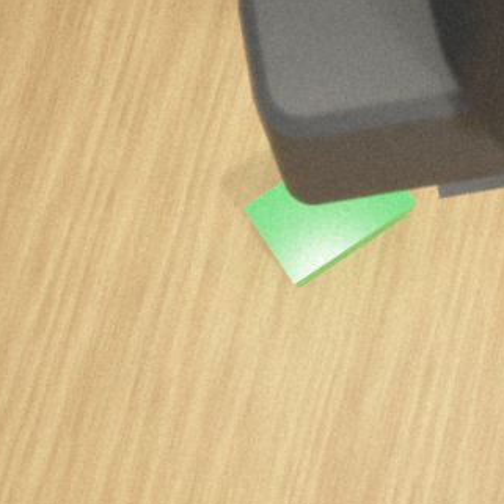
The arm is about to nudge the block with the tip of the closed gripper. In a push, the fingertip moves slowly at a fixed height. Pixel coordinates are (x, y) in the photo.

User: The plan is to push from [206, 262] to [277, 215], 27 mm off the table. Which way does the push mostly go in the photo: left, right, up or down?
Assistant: right

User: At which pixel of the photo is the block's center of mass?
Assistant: [330, 212]

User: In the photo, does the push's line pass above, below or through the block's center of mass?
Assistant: Above it

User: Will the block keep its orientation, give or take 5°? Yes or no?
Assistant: No
